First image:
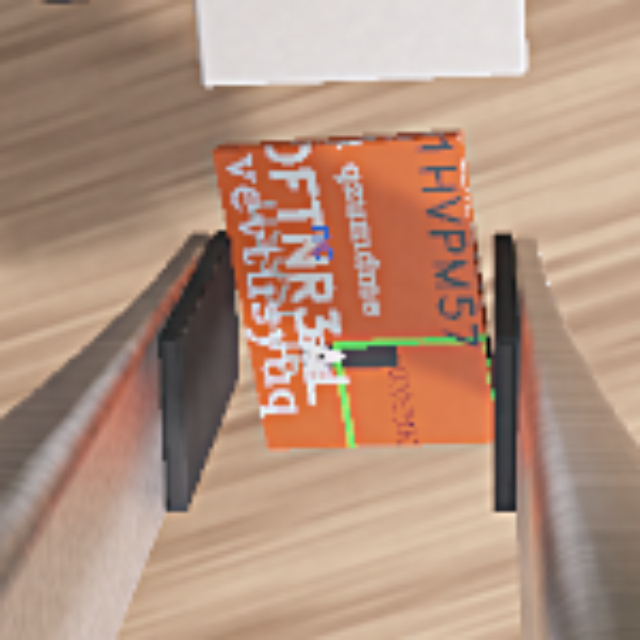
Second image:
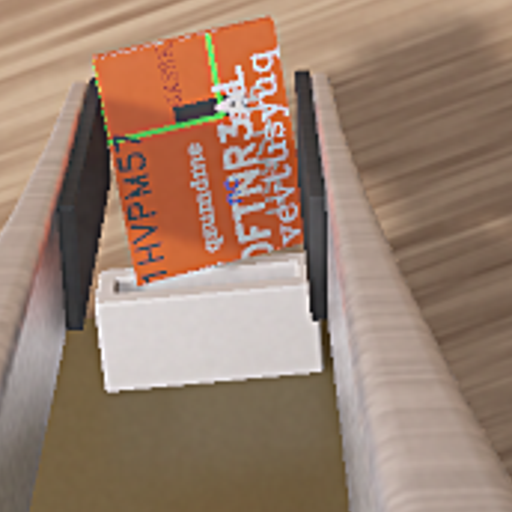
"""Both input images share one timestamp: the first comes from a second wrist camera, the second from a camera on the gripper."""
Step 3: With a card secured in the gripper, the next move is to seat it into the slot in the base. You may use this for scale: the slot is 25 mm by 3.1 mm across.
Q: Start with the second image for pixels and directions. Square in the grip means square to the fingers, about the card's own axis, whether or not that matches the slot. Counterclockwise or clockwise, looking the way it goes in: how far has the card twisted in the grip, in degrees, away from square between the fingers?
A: counterclockwise, 11 degrees
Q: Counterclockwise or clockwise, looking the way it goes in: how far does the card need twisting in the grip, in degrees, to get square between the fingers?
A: clockwise, 11 degrees
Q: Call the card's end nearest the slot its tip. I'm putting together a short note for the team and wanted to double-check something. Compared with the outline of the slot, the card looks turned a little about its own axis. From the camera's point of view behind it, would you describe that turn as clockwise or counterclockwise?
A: Counterclockwise
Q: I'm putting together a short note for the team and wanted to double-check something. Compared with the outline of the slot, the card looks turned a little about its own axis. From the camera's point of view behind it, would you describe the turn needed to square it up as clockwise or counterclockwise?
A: Clockwise
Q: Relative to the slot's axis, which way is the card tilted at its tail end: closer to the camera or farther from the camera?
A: farther
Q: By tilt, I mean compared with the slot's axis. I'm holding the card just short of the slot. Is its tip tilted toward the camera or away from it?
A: Toward the camera.
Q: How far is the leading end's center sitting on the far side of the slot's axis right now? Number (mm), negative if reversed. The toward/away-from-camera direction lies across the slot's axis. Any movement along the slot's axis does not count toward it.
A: -5
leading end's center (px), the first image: (336, 139)
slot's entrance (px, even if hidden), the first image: (367, 72)
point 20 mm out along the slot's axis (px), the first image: (380, 271)
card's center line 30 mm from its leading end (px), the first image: (381, 424)
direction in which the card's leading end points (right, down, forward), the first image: [-0.10, -0.93, -0.36]
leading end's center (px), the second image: (224, 260)
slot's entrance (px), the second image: (206, 277)
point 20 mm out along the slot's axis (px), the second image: (192, 147)
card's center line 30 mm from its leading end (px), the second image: (185, 51)
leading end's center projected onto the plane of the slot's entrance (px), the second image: (227, 295)
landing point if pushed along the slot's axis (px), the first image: (332, 83)
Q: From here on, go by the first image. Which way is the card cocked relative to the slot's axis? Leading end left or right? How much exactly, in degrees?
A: left, 5°
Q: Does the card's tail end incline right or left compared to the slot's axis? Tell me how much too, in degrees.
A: right, 5°
